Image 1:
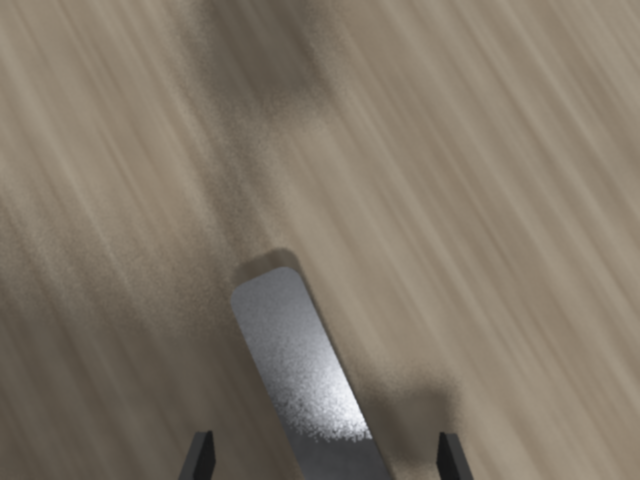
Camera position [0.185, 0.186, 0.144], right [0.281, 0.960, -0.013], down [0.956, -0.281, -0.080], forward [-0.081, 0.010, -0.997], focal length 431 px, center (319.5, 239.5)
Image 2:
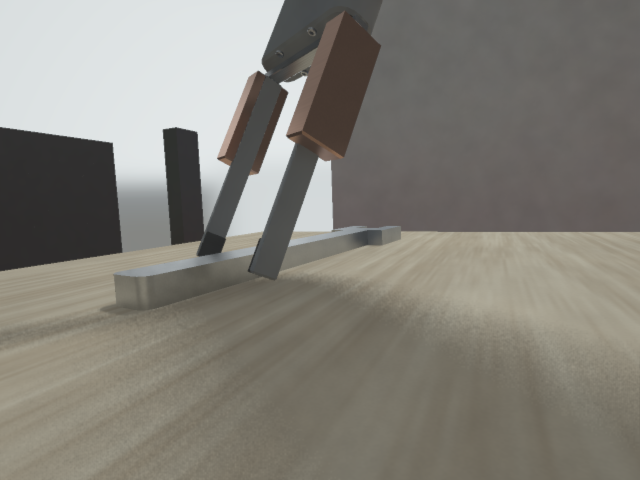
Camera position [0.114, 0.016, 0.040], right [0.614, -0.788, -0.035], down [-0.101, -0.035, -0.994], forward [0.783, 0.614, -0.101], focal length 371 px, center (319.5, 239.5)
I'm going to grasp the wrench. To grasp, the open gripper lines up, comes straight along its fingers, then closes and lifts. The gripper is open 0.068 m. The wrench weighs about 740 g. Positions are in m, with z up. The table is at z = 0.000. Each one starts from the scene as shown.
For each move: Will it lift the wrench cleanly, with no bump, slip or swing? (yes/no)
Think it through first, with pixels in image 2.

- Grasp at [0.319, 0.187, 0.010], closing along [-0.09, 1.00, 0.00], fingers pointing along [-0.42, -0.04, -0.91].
Open fingertips: [272, 242] and [350, 245]
Their height above the table: 0.010 m
Way in: clear.
The fingers overlap it by 0.007 m from their tips.
Width at the pads: 0.022 m
Once gripped, the pads press on it head-on.
Weight: about 740 g
Center of mass: [316, 246]
The pads can hold that.
Answer: yes

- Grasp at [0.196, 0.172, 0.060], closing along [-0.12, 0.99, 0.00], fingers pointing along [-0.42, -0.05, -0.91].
Open fingertips: [104, 166] and [204, 151]
Their height above the table: 0.060 m
Way in: clear.
Between the pads: nothing. They close 0.049 m short of it.
Answer: no

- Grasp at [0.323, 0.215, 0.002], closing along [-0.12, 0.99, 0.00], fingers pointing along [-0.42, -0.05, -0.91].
Open fingertips: [252, 250] and [322, 253]
Their height above the table: 0.002 m
Way in: a finger hits the wrench at [330, 237].
Answer: no

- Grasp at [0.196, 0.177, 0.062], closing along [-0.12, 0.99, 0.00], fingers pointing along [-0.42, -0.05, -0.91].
Open fingertips: [100, 162] and [196, 146]
Their height above the table: 0.062 m
Way in: clear.
Between the pads: nothing. They close 0.051 m short of it.
Answer: no

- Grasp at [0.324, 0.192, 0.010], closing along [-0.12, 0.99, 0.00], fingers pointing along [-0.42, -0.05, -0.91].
Open fingertips: [271, 241] and [349, 244]
Their height above the table: 0.010 m
Way in: clear.
The fingers overlap it by 0.007 m from their tips.
Width at the pads: 0.022 m
Once gripped, the pads press on it head-on.
Weight: about 740 g
Center of mass: [316, 246]
The pads can hold that.
Answer: yes
